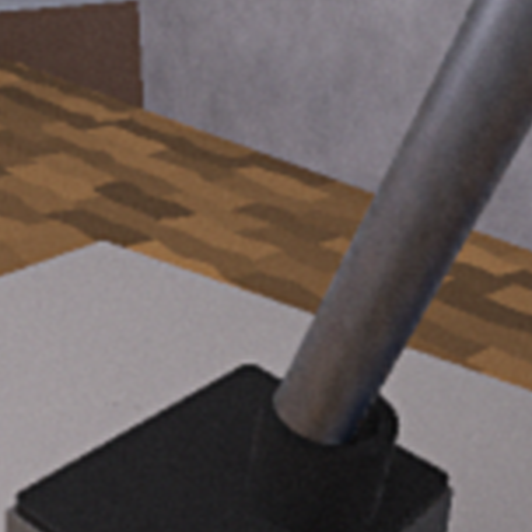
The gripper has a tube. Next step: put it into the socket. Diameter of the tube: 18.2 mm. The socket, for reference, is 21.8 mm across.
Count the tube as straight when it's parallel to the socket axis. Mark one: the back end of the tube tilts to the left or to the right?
right

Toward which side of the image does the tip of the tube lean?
Left

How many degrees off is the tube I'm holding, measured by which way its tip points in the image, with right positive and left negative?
-14°

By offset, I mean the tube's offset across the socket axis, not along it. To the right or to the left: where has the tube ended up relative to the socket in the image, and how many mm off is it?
To the left, 3 mm

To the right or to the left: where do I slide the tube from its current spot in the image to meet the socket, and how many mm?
To the right, 3 mm

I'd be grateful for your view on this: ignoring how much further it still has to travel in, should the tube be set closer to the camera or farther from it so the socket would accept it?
farther

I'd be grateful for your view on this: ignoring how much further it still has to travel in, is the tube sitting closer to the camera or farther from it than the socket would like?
closer

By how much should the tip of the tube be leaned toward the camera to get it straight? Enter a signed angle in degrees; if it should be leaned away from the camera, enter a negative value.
-4°

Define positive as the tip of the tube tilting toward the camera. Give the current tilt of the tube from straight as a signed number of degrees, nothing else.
4
